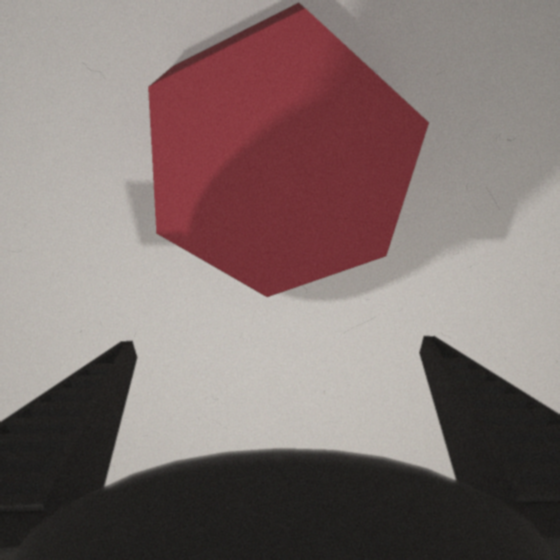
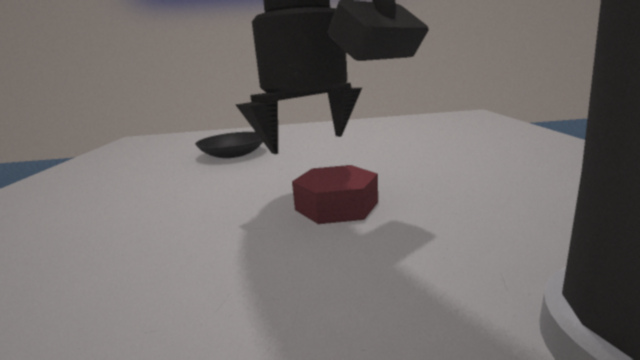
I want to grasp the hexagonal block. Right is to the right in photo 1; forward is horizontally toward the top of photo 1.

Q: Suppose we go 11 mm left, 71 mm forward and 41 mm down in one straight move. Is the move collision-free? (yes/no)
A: no
